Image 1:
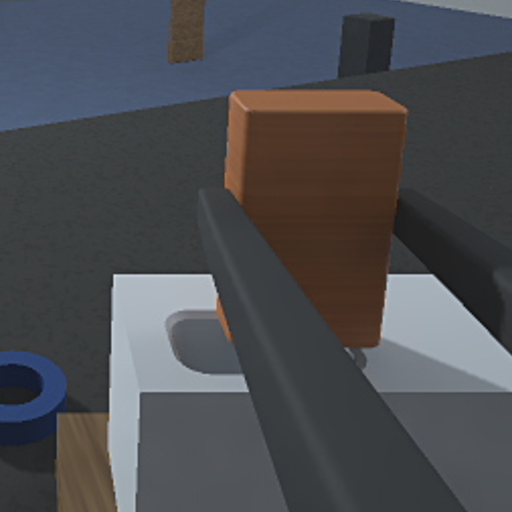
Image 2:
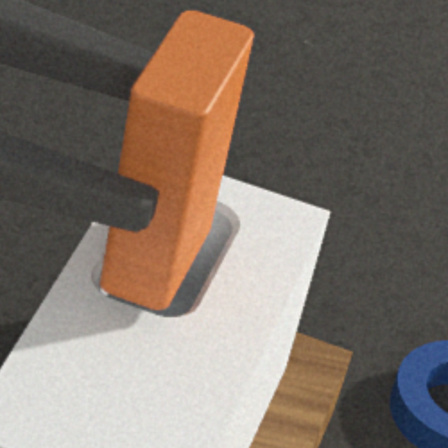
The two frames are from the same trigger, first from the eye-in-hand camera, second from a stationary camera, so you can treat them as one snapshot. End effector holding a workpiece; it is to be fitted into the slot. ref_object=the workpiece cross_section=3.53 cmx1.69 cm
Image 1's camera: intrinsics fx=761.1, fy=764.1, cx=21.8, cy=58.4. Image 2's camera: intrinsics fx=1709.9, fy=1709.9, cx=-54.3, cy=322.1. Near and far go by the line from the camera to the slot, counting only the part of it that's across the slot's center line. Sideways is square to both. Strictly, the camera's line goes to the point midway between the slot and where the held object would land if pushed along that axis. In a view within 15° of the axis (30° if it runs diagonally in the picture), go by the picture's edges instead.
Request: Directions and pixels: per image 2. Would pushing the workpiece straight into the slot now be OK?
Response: Not yet. Shift the workpiece 7.3 mm away from the viewer. Then push it straight in.
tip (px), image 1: [295, 328]
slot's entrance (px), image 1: [261, 339]
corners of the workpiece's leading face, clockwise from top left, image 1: [215, 310], [352, 310], [381, 348], [232, 348]
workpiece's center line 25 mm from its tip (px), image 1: [303, 232]
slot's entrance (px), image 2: [167, 248]
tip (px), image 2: [156, 256]
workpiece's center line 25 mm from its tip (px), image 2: [171, 175]
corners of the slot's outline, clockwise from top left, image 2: [151, 183], [240, 213], [183, 319], [90, 285]
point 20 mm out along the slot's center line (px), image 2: [179, 185]
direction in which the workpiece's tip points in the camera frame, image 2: [-0.06, 0.70, 0.71]
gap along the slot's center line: 3.5 mm
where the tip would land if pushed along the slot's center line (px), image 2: [153, 267]
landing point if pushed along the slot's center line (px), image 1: [293, 341]
